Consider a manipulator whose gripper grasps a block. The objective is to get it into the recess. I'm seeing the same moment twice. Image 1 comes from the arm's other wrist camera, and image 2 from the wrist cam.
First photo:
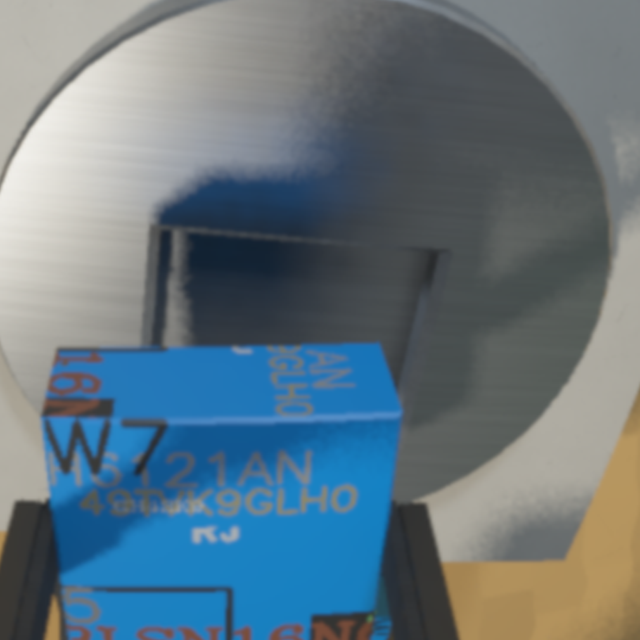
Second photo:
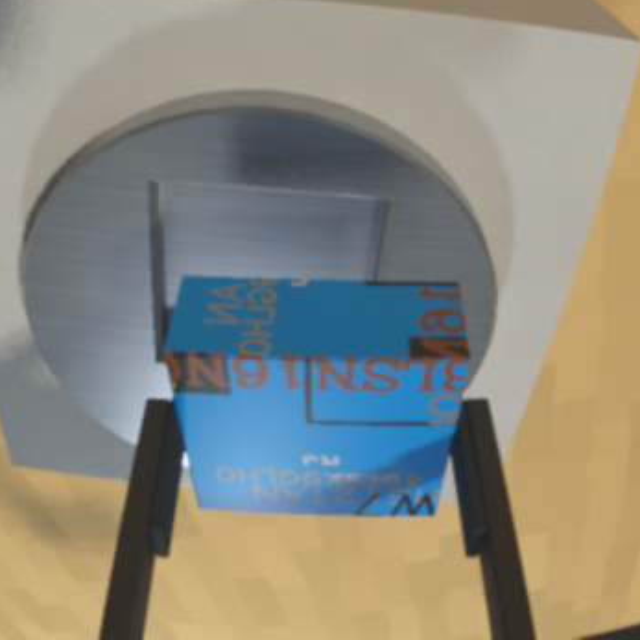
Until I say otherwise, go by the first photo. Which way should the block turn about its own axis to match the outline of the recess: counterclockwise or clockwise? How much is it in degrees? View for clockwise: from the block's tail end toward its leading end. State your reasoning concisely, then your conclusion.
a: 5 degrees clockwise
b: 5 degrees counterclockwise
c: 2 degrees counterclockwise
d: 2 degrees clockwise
Across its leading end, its midline runs from [72, 470] to [362, 466]
Matched to the recess, that would run from [71, 460] to [360, 476]
So it's rolled about 5° counterclockwise
Answer: a
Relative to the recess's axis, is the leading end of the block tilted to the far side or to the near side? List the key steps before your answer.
If it were straight, the block would be seen about 43° from end-on
It's seen about 39° from end-on
Its tail end leans 43 - 39 = 4° to the near side, so its leading end points to the far side
Answer: far side
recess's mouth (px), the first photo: [283, 362]
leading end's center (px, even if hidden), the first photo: [218, 470]
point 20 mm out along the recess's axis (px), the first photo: [288, 426]
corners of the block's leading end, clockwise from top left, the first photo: [61, 348], [374, 344], [351, 567], [83, 572]
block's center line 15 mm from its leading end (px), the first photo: [220, 527]
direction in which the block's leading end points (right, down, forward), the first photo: [-0.02, -0.32, 0.95]
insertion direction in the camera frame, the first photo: [0.02, -0.39, 0.92]
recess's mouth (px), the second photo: [266, 289]
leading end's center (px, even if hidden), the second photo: [319, 369]
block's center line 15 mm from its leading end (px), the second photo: [317, 425]
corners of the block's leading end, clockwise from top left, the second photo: [186, 275], [454, 281], [427, 441], [212, 435]
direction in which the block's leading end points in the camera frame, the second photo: [0.04, -0.57, 0.82]
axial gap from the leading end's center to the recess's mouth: 30.0 mm
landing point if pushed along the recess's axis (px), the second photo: [319, 283]
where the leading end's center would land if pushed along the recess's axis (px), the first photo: [219, 369]
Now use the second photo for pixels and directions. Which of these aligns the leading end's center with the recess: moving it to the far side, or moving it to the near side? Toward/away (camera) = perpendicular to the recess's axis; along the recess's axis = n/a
far side
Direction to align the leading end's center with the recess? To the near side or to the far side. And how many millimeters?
2.4 mm to the far side
